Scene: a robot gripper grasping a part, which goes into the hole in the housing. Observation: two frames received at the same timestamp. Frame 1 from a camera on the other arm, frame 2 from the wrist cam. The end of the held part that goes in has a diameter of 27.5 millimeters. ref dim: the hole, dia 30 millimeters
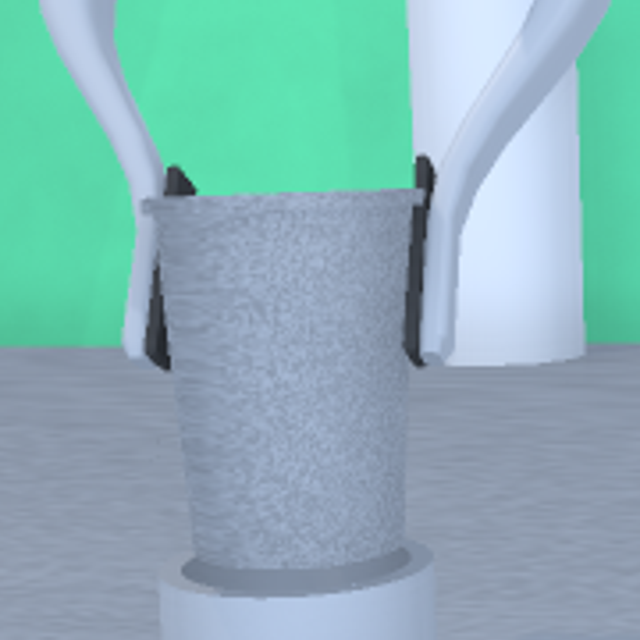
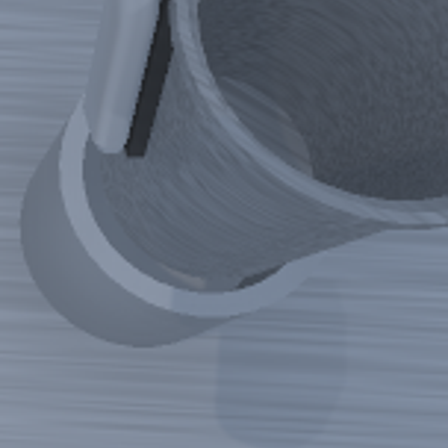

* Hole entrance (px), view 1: (296, 561)
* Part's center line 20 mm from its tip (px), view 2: (270, 118)

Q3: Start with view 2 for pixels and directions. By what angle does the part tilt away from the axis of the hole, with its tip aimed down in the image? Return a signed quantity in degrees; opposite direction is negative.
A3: 1
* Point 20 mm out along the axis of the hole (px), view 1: (289, 410)
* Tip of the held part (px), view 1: (299, 544)
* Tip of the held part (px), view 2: (208, 171)
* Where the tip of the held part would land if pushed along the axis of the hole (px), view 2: (202, 176)
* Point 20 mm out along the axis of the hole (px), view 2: (258, 127)
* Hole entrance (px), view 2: (199, 176)
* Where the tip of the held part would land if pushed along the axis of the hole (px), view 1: (300, 561)

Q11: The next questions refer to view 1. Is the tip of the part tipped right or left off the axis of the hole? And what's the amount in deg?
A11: 0°

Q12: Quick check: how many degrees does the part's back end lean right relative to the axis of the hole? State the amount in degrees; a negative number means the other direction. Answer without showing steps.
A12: 0

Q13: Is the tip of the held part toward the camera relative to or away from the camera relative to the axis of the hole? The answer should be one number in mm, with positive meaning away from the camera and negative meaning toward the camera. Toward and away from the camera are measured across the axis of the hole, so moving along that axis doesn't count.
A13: -0.2

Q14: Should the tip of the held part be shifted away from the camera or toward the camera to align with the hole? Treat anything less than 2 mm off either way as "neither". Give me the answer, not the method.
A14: neither
